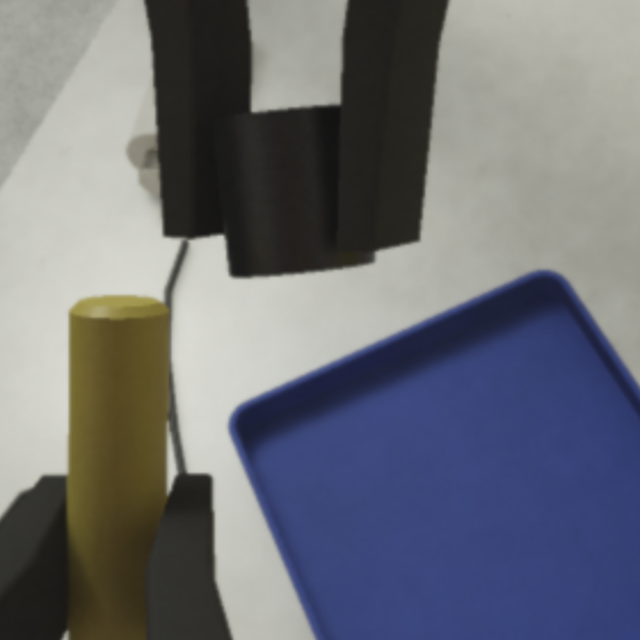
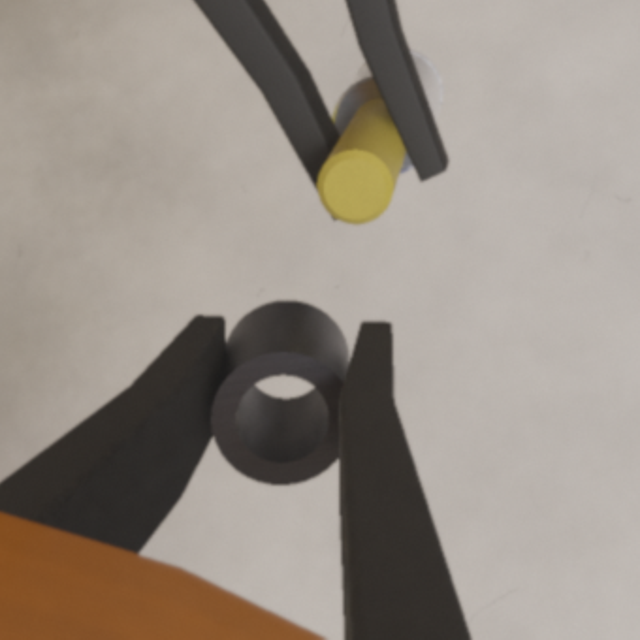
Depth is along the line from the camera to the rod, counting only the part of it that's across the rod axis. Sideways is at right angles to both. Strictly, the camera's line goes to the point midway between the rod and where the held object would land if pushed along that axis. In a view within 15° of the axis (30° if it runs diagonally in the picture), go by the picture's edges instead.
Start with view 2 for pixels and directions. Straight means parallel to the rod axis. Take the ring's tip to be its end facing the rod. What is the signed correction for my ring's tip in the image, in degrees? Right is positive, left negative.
8°
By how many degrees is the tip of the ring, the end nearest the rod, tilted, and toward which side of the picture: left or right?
8° to the left
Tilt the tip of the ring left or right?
Right
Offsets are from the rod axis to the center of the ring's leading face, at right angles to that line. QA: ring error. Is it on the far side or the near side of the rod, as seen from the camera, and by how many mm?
Far side, 26 mm
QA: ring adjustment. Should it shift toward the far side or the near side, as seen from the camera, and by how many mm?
Near side, 26 mm
